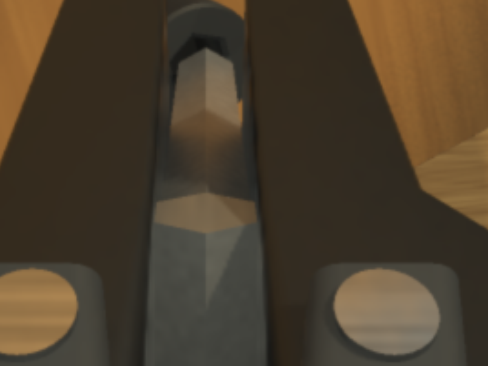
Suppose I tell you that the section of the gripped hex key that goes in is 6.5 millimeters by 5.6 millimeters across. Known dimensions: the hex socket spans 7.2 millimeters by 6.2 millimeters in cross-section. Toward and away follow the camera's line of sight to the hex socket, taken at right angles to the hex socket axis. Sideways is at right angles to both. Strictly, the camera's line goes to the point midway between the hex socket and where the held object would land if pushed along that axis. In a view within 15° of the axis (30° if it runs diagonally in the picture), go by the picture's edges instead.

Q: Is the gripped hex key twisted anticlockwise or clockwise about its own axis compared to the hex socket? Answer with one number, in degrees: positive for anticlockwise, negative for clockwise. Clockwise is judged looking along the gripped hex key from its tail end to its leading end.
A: -16

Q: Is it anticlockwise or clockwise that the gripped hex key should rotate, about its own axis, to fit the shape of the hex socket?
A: anticlockwise

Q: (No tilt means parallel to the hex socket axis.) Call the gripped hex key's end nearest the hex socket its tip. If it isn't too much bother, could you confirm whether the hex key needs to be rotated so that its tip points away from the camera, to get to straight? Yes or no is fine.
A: No

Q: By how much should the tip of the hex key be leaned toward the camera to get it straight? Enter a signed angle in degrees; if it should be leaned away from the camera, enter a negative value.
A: 26°
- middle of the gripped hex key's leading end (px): (205, 77)
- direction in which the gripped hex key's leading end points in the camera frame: [0.00, -0.10, 0.99]
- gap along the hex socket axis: 2.3 mm
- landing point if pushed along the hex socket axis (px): (196, 70)
